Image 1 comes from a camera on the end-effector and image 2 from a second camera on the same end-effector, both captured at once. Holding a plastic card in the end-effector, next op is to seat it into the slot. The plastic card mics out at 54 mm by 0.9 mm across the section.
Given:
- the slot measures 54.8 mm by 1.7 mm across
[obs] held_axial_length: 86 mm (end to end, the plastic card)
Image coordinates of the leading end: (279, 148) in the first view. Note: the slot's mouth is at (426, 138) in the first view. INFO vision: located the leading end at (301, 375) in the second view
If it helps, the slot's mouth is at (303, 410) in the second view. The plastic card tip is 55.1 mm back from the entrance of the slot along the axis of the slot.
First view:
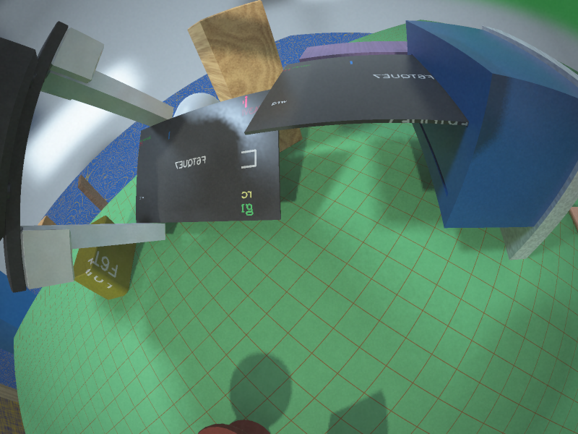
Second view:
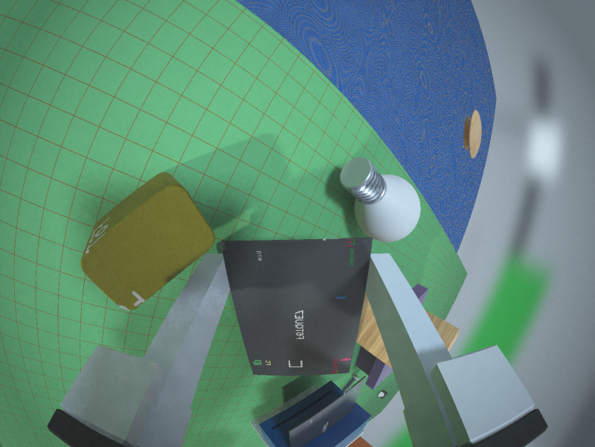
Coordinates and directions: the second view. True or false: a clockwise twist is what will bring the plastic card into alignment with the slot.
False
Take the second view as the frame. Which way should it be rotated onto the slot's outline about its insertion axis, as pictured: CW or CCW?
CCW
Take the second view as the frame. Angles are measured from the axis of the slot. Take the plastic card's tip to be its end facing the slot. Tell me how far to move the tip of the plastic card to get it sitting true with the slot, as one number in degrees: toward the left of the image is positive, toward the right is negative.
2°
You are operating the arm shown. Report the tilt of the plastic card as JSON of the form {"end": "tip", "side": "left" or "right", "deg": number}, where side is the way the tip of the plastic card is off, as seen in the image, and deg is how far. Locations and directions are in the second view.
{"end": "tip", "side": "right", "deg": 2}
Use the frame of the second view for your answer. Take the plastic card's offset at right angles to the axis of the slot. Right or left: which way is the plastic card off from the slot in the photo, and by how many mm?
Left, 2 mm
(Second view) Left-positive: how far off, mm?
2 mm
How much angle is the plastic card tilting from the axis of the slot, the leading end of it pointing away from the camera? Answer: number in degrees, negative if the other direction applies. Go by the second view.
+1
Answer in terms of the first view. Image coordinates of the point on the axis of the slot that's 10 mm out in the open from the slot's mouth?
(400, 137)
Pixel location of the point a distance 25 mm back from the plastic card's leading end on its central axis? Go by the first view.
(223, 156)
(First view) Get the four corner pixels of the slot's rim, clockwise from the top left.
(411, 102), (447, 191), (446, 195), (411, 106)
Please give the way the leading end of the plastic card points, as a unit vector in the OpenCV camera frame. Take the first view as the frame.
[0.95, -0.03, -0.30]
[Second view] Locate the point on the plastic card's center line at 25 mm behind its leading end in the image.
(300, 349)
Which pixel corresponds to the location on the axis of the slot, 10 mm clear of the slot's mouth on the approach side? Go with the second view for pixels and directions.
(303, 405)
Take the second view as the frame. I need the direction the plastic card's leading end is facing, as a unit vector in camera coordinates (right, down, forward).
[0.03, 0.92, 0.39]
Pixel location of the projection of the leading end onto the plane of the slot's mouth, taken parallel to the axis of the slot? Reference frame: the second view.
(300, 411)
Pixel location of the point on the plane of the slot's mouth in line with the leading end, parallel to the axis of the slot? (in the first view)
(428, 142)
